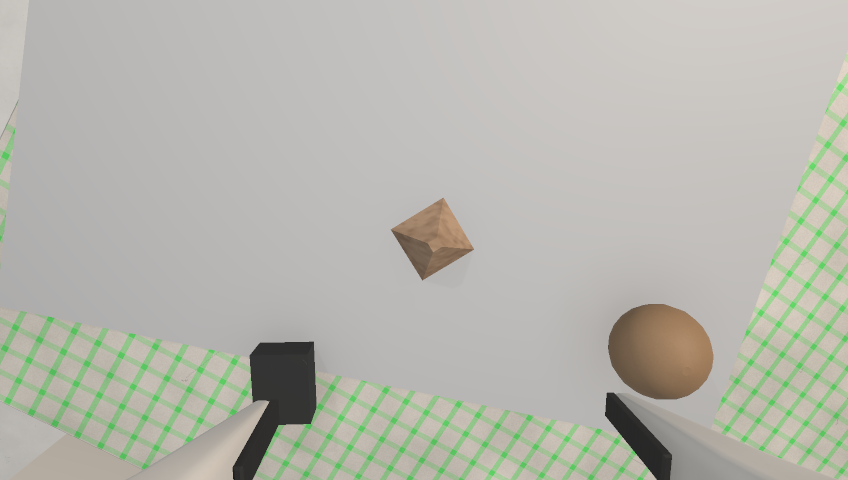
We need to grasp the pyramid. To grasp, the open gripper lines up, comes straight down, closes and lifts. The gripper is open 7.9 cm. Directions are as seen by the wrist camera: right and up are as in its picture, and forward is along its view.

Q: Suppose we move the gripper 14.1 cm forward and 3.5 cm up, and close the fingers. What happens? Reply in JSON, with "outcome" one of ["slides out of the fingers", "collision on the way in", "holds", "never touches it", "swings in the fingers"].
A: {"outcome": "slides out of the fingers"}

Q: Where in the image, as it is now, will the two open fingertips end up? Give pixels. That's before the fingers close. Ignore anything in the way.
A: (360, 250) and (504, 249)
